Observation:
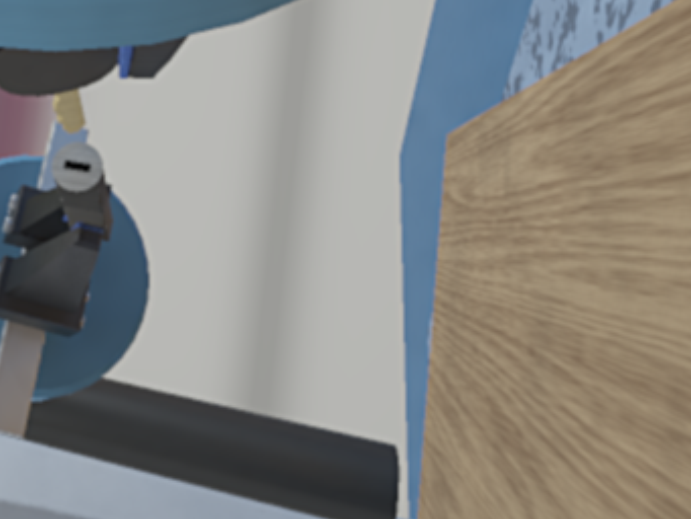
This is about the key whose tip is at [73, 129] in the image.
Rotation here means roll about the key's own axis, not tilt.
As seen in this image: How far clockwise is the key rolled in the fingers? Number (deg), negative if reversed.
-10.3
